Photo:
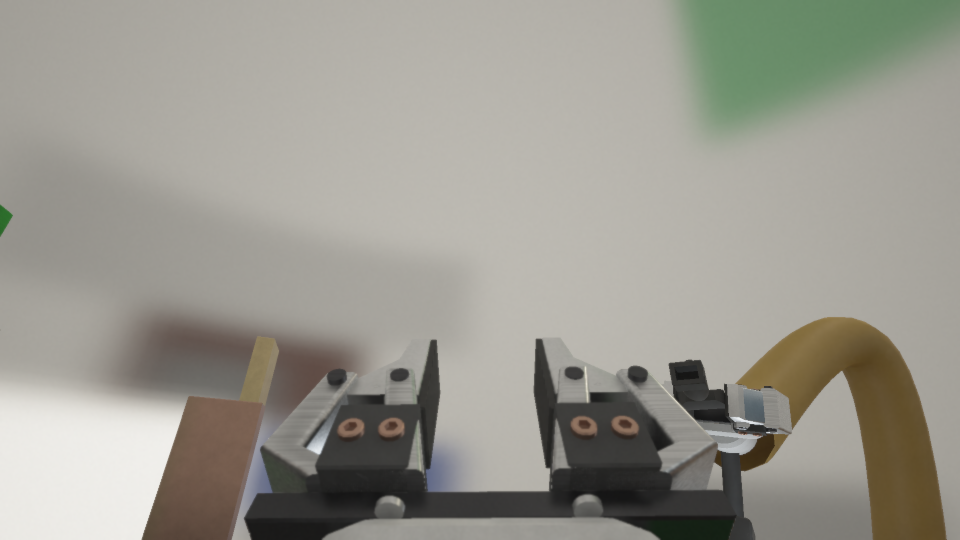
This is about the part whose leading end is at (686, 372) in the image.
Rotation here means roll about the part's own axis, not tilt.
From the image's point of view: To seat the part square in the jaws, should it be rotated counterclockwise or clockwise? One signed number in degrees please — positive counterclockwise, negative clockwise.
-9
